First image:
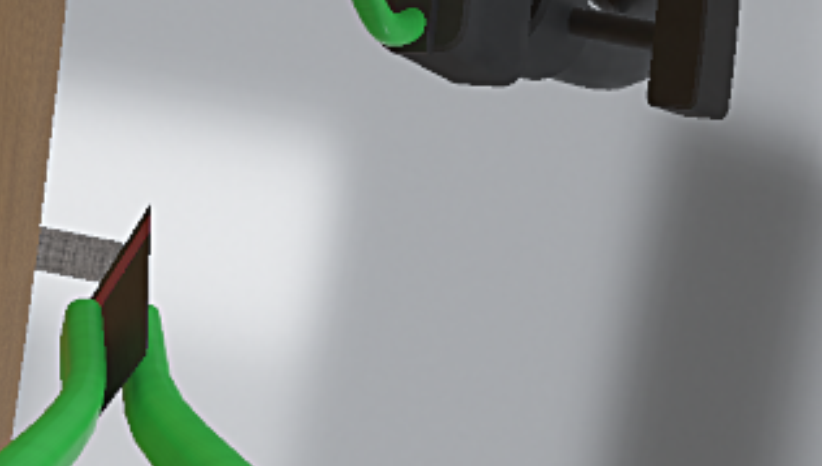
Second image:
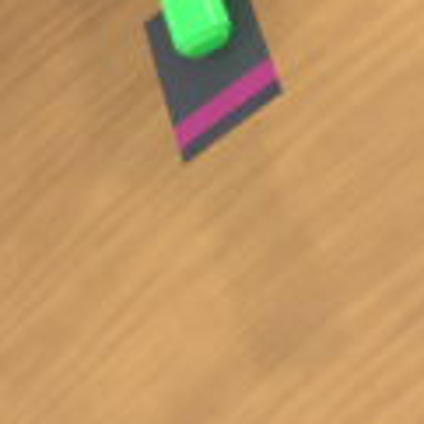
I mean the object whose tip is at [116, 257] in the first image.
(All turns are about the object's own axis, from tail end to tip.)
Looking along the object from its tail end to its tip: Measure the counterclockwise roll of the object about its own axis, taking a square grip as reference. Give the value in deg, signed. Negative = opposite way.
-16.9

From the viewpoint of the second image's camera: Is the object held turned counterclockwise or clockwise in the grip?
counterclockwise

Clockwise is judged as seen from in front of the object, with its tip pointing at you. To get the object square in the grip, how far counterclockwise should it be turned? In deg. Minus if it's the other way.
-16.9

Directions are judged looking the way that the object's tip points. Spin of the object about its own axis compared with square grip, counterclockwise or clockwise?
clockwise
